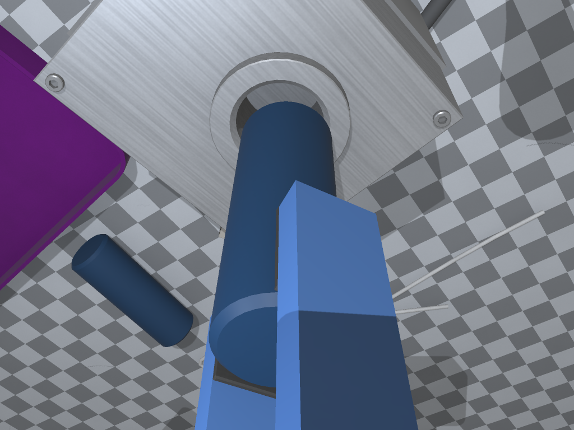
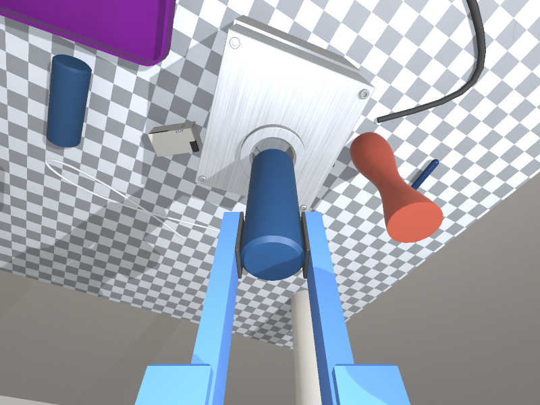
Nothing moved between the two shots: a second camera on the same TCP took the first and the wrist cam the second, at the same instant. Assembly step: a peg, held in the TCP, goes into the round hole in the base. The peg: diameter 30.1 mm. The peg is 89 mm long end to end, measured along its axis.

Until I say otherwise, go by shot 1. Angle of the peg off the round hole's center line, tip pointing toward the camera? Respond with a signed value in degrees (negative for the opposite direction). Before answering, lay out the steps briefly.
If it were straight, the peg would be seen about 30° from end-on
It's seen about 30° from end-on
Its tail end leans 30 - 30 = 0°
Final answer: 0

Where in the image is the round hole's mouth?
(279, 126)

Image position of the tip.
(286, 139)

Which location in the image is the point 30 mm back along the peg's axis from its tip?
(284, 191)

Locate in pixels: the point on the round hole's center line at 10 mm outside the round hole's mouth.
(279, 141)

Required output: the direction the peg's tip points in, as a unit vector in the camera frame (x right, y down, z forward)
[0.02, -0.60, 0.80]

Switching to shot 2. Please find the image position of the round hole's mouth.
(272, 159)

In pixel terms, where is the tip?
(272, 166)

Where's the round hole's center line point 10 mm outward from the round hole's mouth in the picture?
(272, 165)

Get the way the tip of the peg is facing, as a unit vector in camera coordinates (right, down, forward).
[0.00, -0.59, 0.80]

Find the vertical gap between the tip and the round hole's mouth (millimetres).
6.3 mm

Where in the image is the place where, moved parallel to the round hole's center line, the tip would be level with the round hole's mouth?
(272, 162)

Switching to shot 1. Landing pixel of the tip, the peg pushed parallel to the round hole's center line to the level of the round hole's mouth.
(286, 130)
